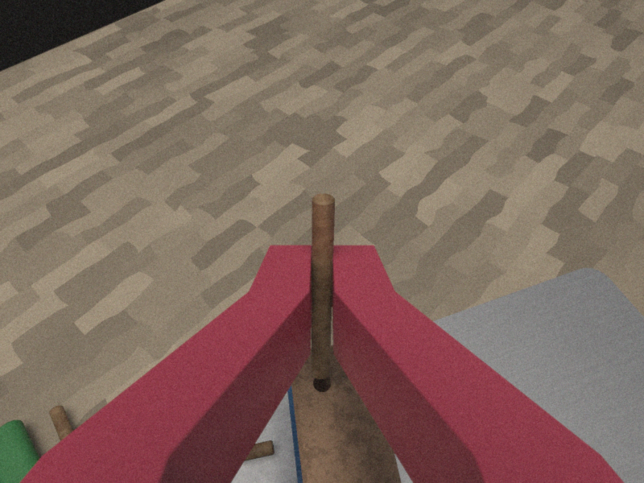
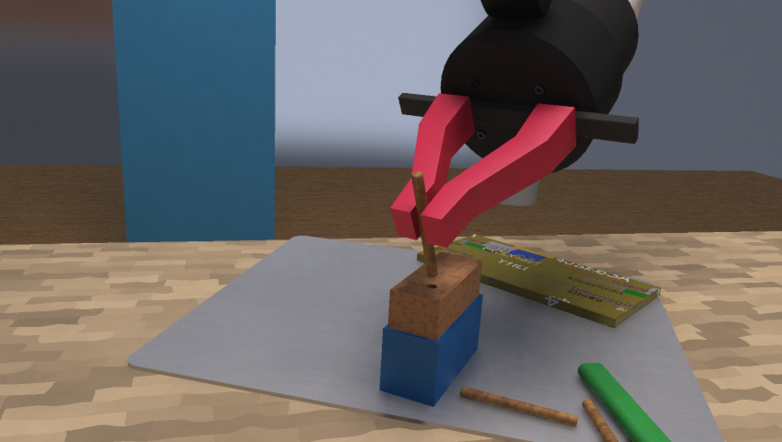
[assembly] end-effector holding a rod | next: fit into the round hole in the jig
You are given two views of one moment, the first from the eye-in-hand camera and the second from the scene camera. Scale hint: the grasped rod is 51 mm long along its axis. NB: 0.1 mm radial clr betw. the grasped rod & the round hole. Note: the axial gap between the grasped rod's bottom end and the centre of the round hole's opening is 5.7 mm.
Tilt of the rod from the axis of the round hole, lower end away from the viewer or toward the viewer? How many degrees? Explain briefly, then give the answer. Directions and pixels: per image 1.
Lower end at [320, 373]
50 mm back along its center line: [323, 203]
If it were straight, that would be at [320, 265]
The difference has a component of 73.2 px away from the viewer
At about 4.09 px/mm, that's 73.2 / 4.09 = 17.9 mm
Its back end leans asin(17.9 / 50) = 21° that way, so its lower end points toward the viewer
So: Toward, 21°
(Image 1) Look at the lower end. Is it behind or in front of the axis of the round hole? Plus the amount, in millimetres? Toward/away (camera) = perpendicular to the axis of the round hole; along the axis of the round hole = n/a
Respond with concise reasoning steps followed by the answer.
Image 1: lower end at [320, 373], round hole at [322, 383]
Image 2: lower end at [432, 274], round hole at [431, 286]
Let g be the gap along the axis, d the offset away from image 1's camera, and s the offset to the right in image 1
s ≈ -0.4 mm
In image 1 it looks 2.5 mm out along the axis: 0.35 g + 0.94 d = 2.5
In image 2 it looks 5.0 mm out along the axis: 0.93 g - 0.32 d + 0.18 s = 5.0
Solving: g = 5.6 mm, d = 0.6 mm
So: Behind, 0.6 mm
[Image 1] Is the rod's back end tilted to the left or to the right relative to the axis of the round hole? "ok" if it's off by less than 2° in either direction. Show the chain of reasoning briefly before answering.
Lower end at [320, 373]
50 mm back along its center line: [323, 203]
If it were straight, that would be at [320, 265]
The difference has a component of 3.4 px to the right
At about 5.22 px/mm, that's 3.4 / 5.22 = 0.7 mm
Its back end leans asin(0.7 / 50) = 1° that way, so its lower end points to the left
So: ok
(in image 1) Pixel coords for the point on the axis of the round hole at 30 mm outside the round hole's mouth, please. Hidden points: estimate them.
[322, 333]
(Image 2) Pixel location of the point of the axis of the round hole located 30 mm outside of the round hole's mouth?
[436, 221]
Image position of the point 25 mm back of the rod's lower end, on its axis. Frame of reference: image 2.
[425, 228]
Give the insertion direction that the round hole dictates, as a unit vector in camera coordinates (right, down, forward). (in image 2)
[-0.05, 0.96, 0.27]
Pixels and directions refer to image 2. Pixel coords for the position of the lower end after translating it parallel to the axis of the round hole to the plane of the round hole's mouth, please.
[431, 286]
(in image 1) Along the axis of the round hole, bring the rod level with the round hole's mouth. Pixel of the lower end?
[320, 381]
